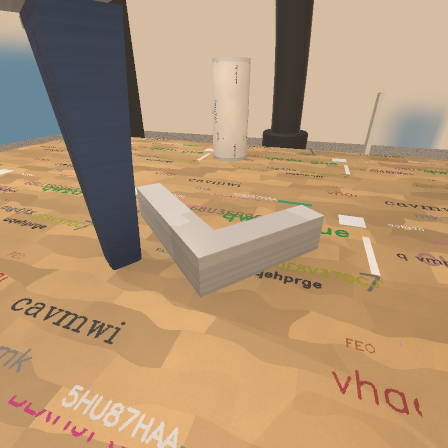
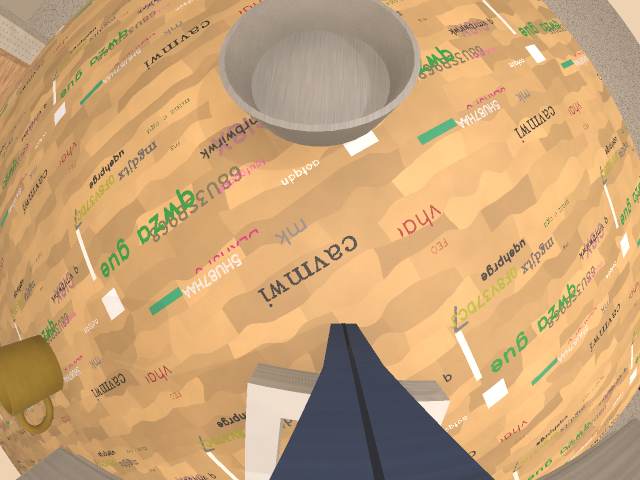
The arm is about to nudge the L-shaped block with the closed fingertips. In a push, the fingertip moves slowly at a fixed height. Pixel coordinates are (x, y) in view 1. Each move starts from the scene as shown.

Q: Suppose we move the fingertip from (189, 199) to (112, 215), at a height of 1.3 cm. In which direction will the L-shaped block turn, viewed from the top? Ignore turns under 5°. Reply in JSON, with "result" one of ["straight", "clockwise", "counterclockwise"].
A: {"result": "counterclockwise"}

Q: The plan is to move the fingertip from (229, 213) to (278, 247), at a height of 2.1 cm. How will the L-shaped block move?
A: It slides, and turns clockwise by about 10° (seen from above).

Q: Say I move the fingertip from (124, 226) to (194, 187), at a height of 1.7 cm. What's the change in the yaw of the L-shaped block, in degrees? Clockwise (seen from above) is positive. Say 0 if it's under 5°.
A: 36

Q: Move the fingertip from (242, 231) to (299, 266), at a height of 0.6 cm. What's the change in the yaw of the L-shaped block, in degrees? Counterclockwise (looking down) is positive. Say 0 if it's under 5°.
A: -16

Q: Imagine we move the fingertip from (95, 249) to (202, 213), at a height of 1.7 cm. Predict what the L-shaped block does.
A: It slides, and turns clockwise by about 25° (seen from above).

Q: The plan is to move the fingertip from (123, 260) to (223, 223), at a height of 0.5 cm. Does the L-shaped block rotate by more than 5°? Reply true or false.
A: true
